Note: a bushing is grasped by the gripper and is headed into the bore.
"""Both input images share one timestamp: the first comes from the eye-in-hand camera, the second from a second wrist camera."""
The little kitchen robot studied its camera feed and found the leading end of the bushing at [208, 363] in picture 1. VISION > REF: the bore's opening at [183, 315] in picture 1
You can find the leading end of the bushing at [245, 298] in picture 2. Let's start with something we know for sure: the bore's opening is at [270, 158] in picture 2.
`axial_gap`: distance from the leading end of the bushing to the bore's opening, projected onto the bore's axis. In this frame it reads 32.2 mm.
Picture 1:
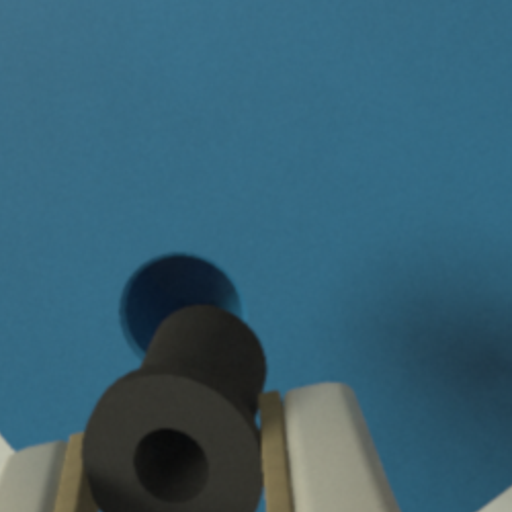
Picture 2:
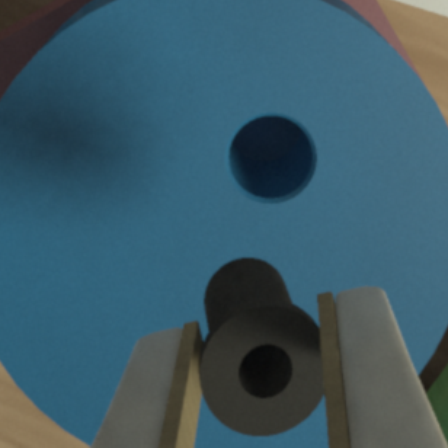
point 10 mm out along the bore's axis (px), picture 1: [175, 351]
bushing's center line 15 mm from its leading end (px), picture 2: [260, 354]
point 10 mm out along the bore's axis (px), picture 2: [274, 178]
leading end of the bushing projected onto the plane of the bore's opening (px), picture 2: [239, 211]
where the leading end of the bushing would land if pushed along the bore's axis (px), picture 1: [227, 243]
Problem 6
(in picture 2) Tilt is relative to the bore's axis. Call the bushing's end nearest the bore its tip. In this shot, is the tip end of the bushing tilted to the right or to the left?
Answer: It's tilted to the left.
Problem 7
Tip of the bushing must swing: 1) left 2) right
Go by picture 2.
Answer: 2
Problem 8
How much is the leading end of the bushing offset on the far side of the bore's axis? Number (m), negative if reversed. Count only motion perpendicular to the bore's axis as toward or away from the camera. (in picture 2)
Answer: 0.0091
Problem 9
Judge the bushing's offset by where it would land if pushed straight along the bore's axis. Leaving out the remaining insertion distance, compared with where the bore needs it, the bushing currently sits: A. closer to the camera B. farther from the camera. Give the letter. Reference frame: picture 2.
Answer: B
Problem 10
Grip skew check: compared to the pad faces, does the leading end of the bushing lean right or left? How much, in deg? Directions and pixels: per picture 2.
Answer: left, 10°
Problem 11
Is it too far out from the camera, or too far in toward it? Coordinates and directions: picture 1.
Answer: Too far in toward the camera, 10.8 mm.
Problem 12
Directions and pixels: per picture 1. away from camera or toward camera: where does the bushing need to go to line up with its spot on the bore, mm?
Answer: away from camera, 10.8 mm
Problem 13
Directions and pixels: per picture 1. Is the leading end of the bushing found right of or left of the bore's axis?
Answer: right
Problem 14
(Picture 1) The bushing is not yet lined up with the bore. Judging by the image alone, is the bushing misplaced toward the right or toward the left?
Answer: Toward the right
